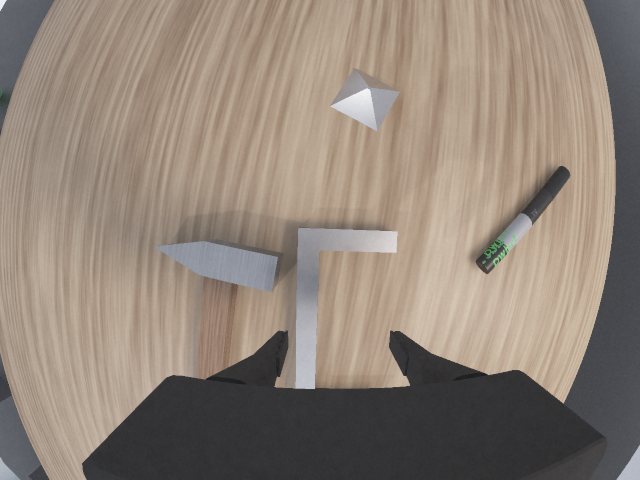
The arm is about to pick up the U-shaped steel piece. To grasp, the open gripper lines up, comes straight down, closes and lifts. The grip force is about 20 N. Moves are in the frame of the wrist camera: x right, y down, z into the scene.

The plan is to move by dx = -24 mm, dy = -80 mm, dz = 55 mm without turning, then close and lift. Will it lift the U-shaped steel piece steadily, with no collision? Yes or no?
No

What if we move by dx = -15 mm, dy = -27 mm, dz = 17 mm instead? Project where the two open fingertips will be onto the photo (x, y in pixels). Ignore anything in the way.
(266, 288) and (360, 290)

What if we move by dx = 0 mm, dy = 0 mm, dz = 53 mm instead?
(296, 315) and (373, 315)
